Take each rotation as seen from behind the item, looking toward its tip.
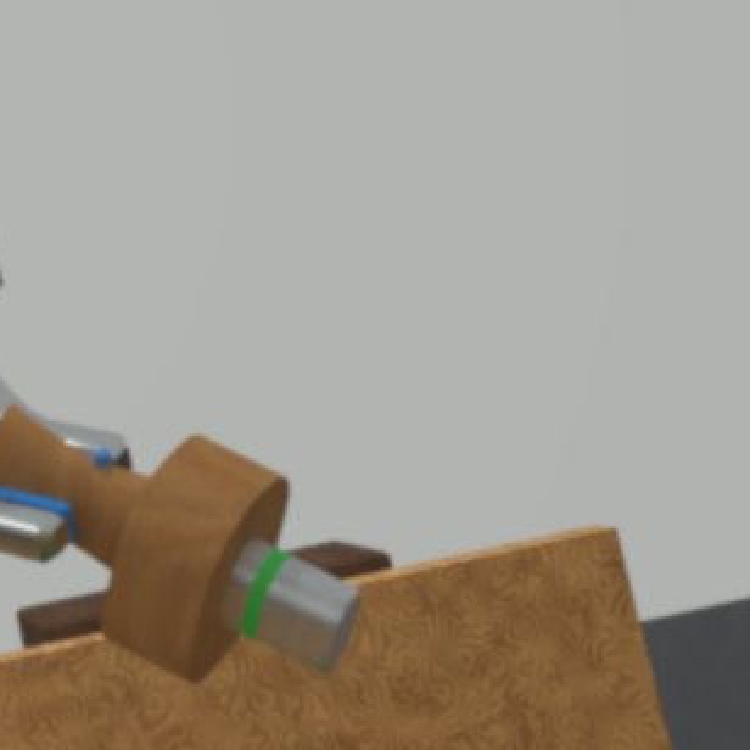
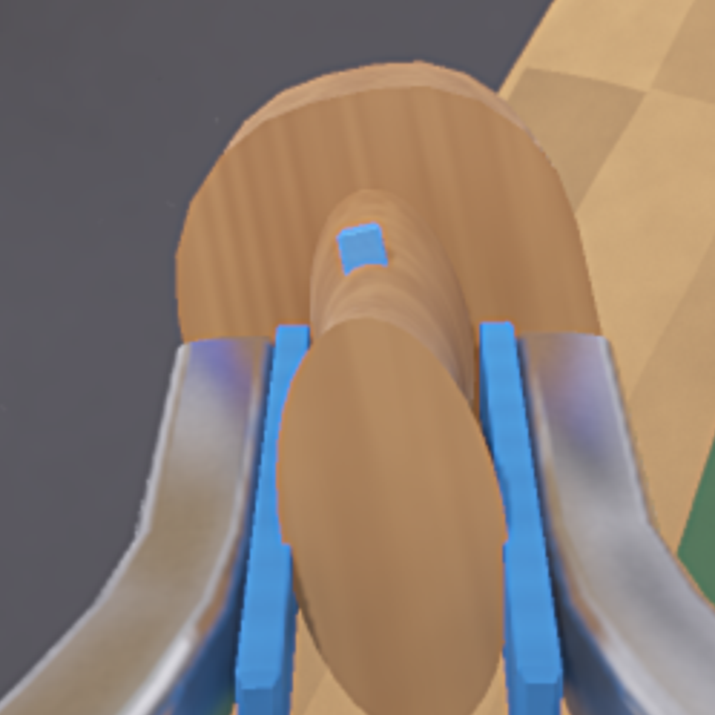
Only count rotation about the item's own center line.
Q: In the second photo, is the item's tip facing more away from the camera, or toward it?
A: Away
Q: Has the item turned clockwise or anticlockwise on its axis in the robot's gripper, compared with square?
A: Anticlockwise
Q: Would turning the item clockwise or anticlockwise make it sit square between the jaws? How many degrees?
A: 11° clockwise
